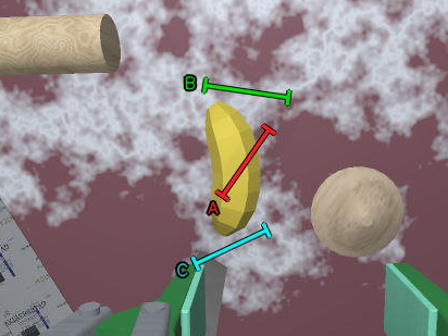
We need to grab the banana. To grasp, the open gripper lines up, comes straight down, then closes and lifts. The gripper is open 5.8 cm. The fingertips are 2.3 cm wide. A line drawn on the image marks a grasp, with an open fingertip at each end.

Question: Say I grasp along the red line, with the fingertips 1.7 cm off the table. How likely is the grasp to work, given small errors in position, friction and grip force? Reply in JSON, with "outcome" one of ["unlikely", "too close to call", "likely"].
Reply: {"outcome": "unlikely"}
